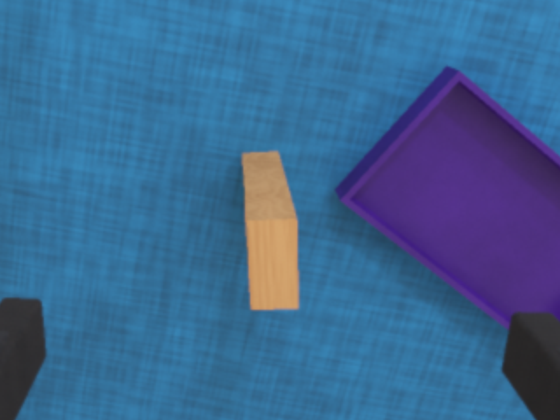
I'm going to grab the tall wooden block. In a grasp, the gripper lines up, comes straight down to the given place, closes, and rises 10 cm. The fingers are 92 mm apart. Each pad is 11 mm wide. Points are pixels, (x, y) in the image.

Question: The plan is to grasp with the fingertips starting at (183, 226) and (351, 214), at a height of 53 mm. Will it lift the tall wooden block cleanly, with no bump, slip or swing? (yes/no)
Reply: yes
